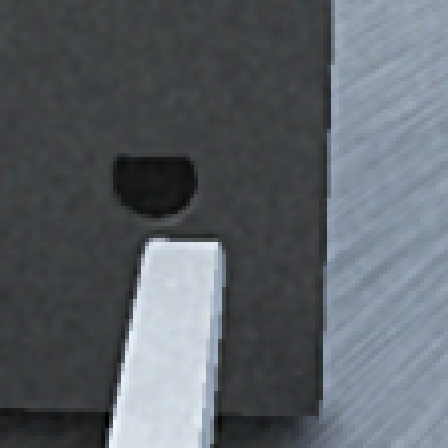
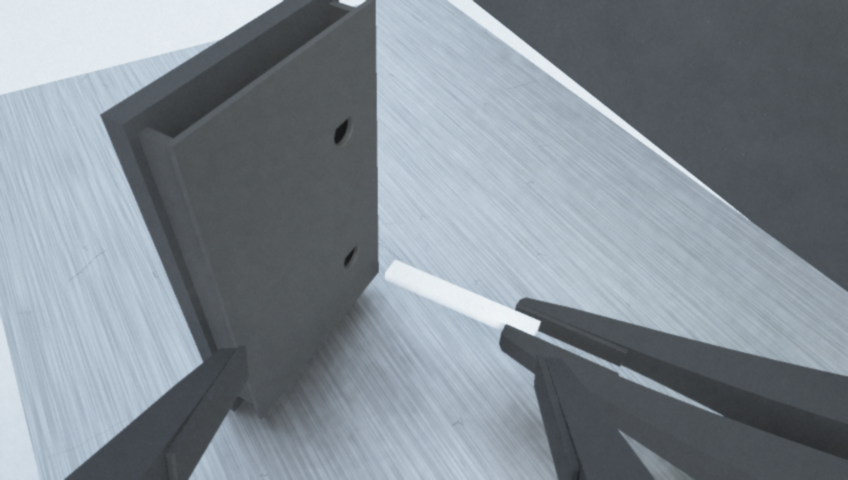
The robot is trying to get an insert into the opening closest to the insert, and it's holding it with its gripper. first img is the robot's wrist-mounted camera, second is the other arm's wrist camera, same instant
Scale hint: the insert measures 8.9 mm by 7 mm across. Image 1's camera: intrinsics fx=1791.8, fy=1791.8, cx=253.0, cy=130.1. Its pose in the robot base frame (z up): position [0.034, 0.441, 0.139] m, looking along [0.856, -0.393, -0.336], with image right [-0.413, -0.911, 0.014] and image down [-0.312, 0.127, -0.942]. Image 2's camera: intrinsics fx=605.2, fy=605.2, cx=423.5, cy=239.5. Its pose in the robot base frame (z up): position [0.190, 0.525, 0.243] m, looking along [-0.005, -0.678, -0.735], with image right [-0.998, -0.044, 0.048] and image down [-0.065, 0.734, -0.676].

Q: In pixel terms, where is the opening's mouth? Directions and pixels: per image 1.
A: (154, 183)

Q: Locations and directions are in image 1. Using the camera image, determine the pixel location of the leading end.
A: (184, 262)

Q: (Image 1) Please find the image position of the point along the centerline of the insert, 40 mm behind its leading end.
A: (160, 439)

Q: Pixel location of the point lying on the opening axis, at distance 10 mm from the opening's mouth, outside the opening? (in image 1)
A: (146, 216)

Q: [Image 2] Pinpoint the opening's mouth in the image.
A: (351, 257)

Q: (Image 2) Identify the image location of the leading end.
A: (390, 270)

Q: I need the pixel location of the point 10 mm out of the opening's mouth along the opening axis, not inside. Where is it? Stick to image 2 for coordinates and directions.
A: (373, 267)

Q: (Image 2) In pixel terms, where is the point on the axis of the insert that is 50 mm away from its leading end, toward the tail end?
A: (508, 320)

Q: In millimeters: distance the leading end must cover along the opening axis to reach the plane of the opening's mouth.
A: 15.1 mm

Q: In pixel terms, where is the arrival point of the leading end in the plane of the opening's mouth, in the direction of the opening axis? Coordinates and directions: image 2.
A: (358, 255)

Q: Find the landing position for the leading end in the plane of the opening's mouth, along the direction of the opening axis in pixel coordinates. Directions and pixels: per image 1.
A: (193, 210)

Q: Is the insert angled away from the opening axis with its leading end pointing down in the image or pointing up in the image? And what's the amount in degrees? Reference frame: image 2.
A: down, 1°

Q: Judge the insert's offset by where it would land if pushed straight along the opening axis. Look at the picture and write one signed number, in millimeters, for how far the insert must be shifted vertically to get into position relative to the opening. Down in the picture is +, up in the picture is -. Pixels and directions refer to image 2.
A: +1.8 mm

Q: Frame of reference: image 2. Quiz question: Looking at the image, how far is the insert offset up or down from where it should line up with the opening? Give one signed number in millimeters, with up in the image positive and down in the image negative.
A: +1.8 mm

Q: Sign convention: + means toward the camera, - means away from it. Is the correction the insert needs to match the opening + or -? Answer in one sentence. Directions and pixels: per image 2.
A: The correction is +.
